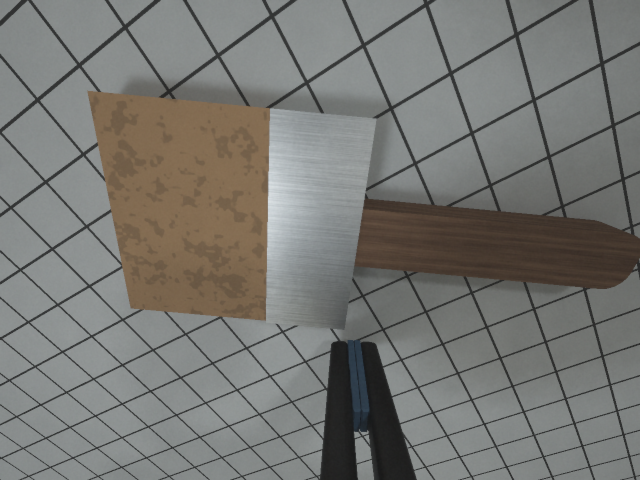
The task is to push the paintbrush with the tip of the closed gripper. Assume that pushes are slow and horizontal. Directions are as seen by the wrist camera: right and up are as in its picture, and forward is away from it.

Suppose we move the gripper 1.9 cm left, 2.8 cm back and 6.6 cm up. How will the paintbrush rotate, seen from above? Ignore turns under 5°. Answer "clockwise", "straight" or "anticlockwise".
straight

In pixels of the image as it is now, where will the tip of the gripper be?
[296, 145]

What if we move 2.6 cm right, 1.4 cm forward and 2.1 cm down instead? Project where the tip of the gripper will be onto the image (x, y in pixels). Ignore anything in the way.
[413, 388]

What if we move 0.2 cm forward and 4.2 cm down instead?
[352, 459]

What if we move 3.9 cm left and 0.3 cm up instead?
[246, 341]

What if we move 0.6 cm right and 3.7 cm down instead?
[370, 449]
